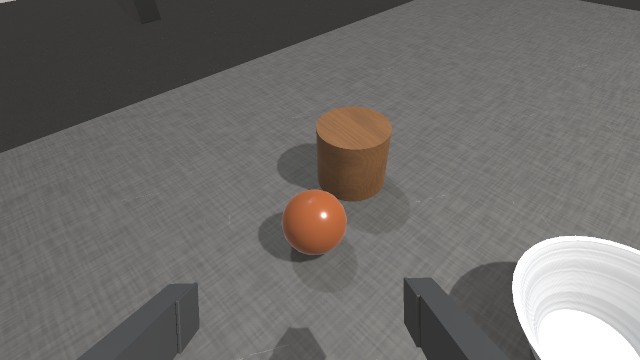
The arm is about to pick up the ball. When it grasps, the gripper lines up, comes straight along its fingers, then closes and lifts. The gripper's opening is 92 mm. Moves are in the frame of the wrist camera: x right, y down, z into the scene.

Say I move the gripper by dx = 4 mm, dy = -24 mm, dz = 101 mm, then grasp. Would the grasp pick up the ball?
Yes

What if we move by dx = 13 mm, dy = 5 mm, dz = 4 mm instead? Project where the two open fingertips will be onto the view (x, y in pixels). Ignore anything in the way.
(230, 311) and (429, 307)

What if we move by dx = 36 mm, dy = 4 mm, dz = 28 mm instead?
(285, 292) and (458, 288)

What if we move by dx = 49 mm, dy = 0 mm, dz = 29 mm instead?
(309, 284) and (481, 280)

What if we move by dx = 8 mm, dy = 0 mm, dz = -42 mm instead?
(175, 354) and (460, 347)

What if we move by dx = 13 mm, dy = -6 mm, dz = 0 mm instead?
(228, 292) and (433, 287)
